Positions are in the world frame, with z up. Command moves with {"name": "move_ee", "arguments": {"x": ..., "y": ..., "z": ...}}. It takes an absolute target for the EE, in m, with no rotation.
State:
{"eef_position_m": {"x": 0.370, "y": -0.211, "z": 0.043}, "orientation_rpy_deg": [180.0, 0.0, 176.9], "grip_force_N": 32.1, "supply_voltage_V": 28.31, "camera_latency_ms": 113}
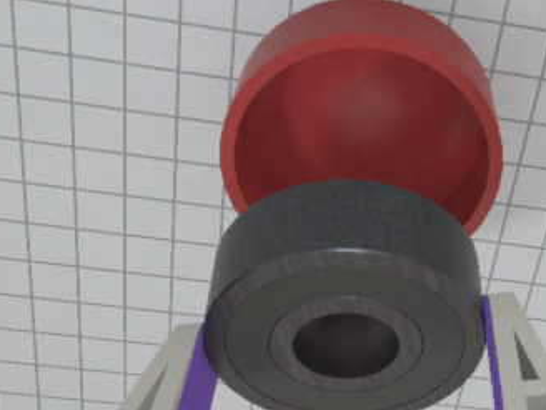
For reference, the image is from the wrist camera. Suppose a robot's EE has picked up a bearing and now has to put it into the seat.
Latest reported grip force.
32.1 N

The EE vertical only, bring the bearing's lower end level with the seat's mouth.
{"name": "move_ee", "arguments": {"x": 0.370, "y": -0.211, "z": 0.027}}

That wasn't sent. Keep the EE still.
{"name": "move_ee", "arguments": {"x": 0.370, "y": -0.211, "z": 0.043}}
